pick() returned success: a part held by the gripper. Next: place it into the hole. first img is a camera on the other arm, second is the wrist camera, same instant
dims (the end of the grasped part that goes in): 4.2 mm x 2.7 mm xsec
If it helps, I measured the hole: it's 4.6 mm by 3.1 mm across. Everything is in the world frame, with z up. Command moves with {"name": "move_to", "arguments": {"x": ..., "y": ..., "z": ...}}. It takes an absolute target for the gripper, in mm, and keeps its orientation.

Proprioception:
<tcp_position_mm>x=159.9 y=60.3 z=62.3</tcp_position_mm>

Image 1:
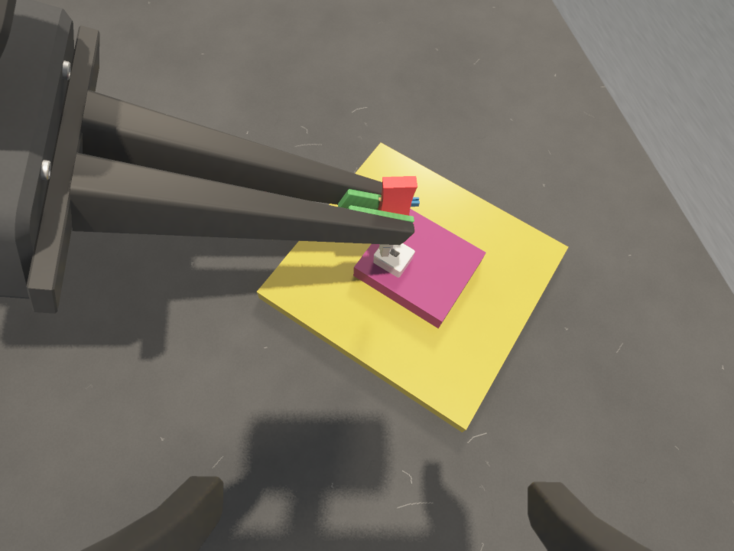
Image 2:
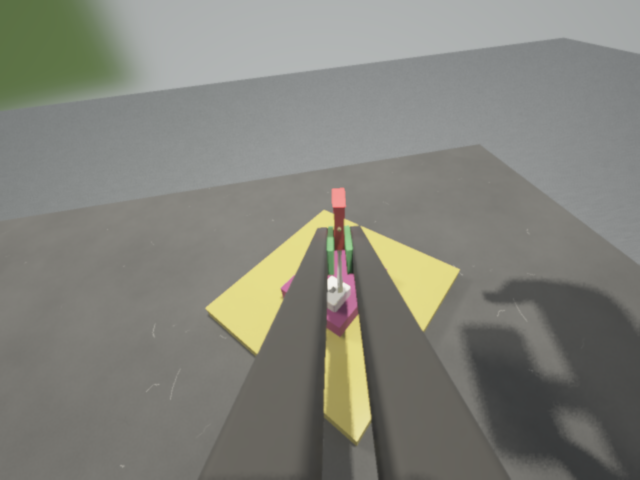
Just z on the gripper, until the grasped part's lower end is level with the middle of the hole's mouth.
{"name": "move_to", "arguments": {"x": 159.9, "y": 60.3, "z": 55.5}}
